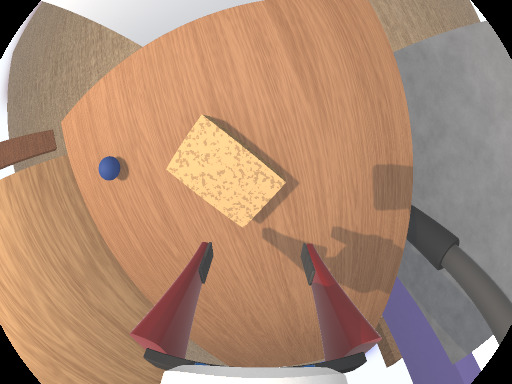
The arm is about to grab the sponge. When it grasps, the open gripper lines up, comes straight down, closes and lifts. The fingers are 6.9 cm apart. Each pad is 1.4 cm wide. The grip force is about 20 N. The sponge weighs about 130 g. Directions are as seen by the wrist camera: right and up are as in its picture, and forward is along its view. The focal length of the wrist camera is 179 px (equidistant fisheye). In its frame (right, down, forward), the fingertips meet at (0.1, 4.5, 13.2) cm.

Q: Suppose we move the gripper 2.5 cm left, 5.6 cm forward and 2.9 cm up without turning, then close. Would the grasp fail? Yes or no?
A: Yes
